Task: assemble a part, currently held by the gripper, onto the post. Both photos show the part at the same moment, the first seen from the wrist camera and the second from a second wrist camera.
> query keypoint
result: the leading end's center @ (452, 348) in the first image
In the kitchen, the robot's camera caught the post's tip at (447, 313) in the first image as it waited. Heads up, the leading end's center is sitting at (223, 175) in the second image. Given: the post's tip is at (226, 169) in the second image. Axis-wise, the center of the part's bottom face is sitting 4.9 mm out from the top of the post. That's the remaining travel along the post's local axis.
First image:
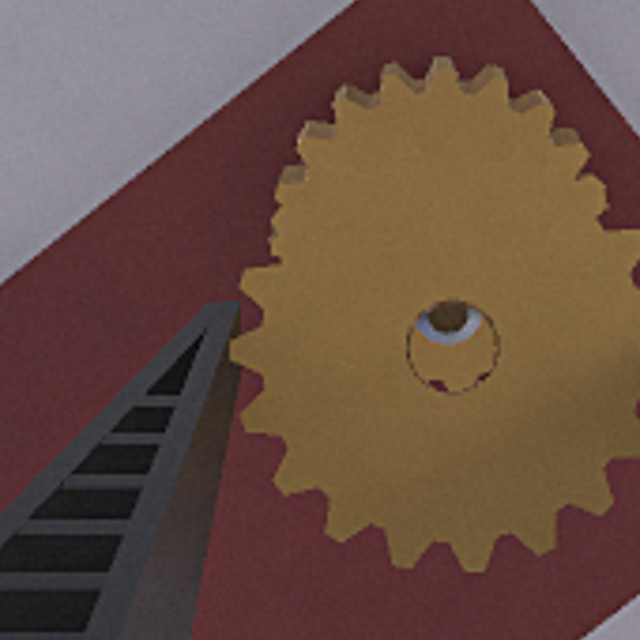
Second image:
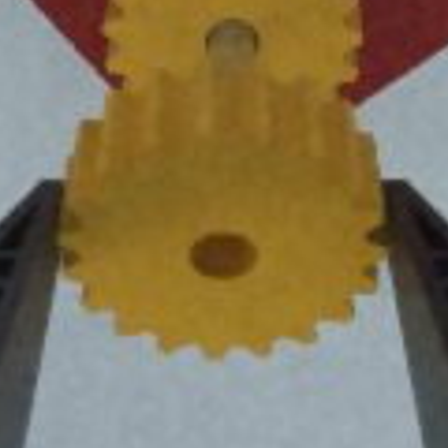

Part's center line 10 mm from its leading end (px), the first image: (452, 346)
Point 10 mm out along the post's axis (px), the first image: (450, 339)
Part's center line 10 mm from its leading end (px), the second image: (223, 237)
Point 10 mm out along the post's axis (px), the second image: (224, 212)
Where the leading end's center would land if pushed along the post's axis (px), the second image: (224, 155)
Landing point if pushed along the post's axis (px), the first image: (451, 334)

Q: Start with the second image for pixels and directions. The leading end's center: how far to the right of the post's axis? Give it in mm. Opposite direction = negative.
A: -0.4

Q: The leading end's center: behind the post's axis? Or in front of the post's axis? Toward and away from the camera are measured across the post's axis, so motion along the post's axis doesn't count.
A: In front

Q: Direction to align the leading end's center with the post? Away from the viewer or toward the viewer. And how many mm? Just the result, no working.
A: Away, 2.0 mm

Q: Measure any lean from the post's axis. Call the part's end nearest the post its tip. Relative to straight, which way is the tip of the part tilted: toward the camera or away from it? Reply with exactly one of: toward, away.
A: toward
